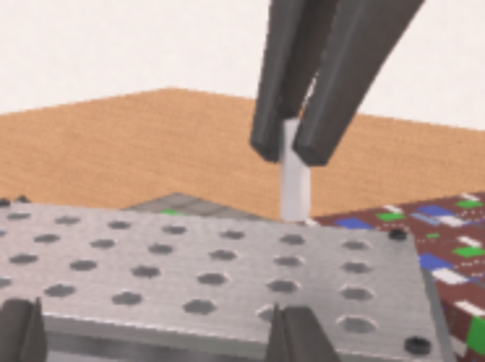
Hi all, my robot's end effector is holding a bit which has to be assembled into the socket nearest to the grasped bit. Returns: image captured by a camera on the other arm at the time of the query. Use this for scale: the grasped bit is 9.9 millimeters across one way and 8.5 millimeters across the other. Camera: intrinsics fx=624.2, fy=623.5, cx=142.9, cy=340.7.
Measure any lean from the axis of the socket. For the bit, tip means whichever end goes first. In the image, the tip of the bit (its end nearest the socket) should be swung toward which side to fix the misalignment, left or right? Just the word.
left

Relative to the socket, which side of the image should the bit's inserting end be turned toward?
Left
